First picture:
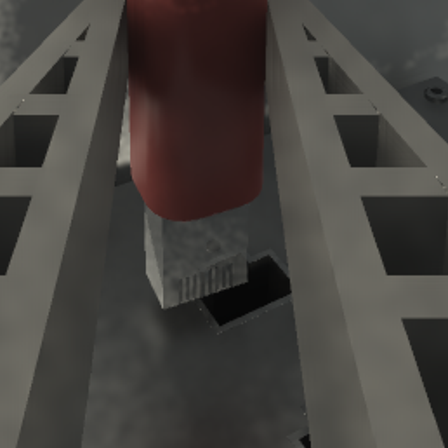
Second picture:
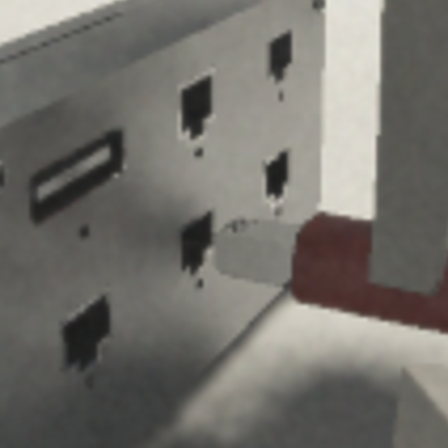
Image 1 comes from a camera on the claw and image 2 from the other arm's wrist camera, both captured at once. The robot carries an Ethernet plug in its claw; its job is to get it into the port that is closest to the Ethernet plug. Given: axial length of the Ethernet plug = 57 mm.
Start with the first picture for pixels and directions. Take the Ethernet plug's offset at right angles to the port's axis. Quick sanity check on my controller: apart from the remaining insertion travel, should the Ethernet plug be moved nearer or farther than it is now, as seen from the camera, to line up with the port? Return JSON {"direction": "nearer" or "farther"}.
{"direction": "farther"}
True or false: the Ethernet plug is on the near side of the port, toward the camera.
True
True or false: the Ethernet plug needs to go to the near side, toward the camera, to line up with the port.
False
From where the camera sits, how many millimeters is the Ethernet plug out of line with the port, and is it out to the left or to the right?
6.5 mm, to the left
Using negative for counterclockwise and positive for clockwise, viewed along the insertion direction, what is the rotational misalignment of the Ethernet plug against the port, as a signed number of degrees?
+6°
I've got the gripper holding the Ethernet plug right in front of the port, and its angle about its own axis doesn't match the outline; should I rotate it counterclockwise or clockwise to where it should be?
Rotate it 6° counterclockwise.
